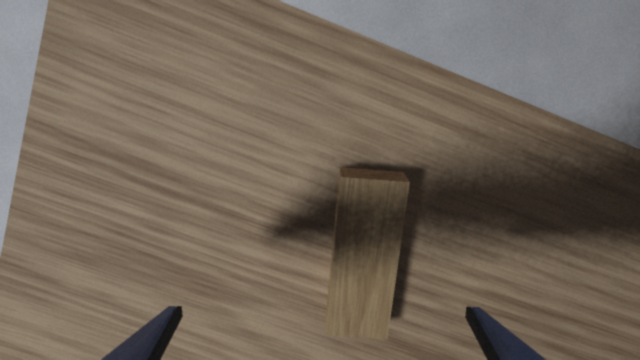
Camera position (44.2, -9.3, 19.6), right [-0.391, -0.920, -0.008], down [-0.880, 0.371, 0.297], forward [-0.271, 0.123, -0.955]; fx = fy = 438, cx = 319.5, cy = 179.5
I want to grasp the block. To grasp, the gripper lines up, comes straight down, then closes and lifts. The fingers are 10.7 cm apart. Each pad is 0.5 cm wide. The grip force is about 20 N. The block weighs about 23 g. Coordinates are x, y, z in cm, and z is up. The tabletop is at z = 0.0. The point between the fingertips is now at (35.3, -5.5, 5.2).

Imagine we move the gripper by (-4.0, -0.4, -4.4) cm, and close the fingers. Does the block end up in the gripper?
Yes.

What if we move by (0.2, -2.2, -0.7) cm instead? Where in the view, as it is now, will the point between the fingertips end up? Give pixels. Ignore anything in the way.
(374, 277)

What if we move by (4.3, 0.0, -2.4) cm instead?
(282, 190)

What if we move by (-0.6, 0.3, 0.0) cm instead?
(323, 325)

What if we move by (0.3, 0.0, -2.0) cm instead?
(321, 278)

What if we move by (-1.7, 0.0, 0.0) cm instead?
(340, 346)

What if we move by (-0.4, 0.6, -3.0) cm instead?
(315, 283)

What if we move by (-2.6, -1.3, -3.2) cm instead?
(372, 306)
